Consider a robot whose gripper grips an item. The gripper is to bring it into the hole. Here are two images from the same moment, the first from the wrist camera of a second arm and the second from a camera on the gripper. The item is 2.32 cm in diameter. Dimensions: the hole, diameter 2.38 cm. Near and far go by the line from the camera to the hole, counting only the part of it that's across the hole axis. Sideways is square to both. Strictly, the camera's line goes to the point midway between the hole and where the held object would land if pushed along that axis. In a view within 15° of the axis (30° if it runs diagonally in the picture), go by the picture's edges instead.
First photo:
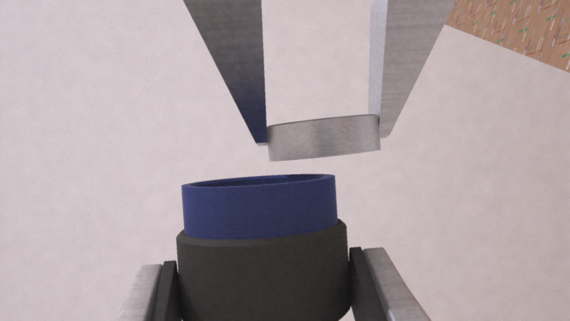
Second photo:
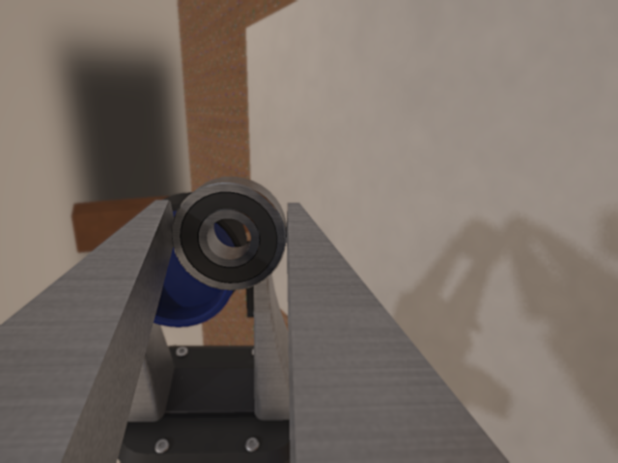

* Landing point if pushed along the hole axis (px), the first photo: (325,171)
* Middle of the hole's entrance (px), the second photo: (175,276)
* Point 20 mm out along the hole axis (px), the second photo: (149,319)
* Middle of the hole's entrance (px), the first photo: (258,180)
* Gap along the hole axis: 3.4 mm
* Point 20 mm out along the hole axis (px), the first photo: (251,69)
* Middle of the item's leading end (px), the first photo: (324,155)
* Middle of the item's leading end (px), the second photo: (234,228)

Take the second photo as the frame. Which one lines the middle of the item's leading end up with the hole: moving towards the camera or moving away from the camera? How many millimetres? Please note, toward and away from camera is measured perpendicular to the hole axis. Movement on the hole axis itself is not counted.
18.0 mm away

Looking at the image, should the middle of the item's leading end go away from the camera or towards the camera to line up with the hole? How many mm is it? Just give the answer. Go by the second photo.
18.0 mm away
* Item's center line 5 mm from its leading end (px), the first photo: (322,131)
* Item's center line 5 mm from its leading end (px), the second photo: (230,235)
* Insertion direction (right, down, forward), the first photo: [0.06, 1.00, 0.03]
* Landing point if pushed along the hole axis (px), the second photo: (235,224)
